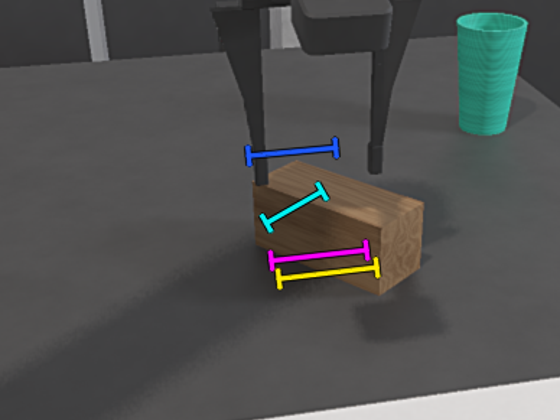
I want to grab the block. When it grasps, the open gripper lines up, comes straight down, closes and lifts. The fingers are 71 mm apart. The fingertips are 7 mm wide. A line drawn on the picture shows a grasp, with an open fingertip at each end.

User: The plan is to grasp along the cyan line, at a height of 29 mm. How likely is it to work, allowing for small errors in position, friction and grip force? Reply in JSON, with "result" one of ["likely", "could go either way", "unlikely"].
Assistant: {"result": "likely"}
